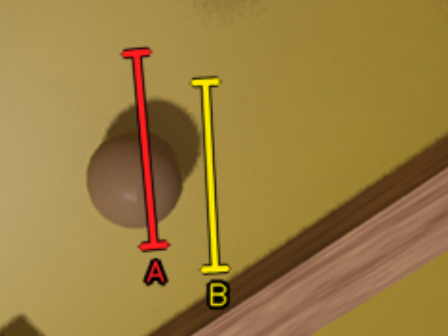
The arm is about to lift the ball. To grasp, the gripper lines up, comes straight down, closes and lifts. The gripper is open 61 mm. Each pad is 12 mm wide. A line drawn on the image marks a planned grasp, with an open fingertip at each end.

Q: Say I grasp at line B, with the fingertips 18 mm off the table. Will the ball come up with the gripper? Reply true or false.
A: false
